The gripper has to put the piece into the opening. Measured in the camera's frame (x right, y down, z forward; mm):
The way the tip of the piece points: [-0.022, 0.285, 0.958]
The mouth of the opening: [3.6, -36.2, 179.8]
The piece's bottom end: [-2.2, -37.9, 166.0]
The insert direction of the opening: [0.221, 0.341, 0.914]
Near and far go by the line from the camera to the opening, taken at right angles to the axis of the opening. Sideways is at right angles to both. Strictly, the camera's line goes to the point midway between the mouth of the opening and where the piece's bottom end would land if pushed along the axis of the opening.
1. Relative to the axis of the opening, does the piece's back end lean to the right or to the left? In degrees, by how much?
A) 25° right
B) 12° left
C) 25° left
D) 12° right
D

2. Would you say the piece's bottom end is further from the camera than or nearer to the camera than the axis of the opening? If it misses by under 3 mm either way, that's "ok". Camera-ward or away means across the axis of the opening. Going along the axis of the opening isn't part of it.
ok

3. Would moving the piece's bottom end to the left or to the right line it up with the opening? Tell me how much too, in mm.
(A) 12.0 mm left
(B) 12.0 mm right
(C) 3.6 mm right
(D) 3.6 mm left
C

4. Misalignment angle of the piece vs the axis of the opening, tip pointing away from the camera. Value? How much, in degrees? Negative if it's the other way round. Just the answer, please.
8
